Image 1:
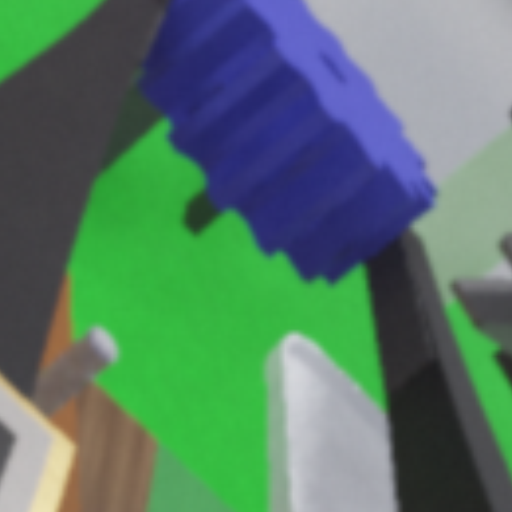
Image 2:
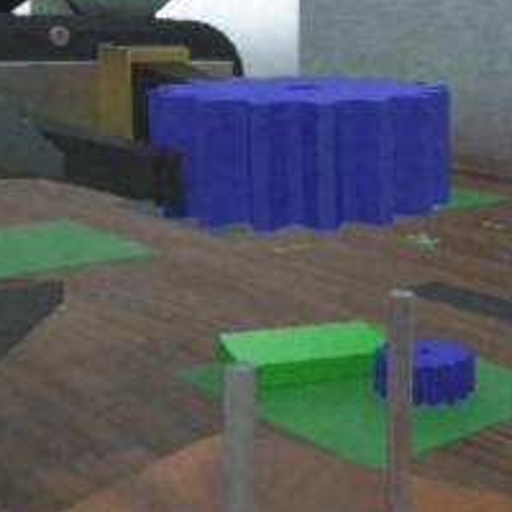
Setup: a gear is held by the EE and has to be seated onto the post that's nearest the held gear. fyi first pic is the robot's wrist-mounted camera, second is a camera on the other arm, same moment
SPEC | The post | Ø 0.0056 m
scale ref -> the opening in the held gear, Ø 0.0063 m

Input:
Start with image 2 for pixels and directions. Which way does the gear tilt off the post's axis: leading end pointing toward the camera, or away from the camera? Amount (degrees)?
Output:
Away, 1 deg
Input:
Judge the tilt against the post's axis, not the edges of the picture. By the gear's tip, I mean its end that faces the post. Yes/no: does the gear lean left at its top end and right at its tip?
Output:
yes
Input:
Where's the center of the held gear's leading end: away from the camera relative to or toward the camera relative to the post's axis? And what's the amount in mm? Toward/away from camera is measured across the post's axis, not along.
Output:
Toward, 6 mm
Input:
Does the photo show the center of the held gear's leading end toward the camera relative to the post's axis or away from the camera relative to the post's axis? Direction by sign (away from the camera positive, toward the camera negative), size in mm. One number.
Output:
-6
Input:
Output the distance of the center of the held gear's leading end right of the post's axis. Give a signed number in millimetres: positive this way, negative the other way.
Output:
11
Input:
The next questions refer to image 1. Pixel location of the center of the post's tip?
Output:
(102, 344)
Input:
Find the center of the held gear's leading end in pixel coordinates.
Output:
(237, 145)
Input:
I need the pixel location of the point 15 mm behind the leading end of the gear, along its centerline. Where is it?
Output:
(314, 82)
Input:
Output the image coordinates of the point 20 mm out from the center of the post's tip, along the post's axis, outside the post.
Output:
(205, 255)
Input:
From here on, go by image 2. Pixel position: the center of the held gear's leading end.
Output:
(305, 198)
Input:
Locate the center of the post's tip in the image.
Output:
(239, 366)
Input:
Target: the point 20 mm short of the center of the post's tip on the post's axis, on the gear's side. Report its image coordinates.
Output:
(238, 254)
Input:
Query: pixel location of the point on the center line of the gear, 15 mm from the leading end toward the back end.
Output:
(303, 108)
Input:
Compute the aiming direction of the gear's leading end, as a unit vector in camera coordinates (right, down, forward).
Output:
[-0.01, 0.98, 0.21]
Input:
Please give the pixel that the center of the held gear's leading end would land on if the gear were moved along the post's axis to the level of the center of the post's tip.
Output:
(305, 375)
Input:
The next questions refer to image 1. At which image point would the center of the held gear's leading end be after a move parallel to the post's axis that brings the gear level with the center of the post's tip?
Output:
(89, 275)
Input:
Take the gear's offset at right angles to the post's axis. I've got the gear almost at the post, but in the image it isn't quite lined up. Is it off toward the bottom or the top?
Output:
top
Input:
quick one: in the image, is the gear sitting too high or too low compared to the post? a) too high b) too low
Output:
a
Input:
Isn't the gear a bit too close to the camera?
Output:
No
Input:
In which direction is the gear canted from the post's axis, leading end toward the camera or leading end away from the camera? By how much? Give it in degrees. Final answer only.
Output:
Toward, 1 deg
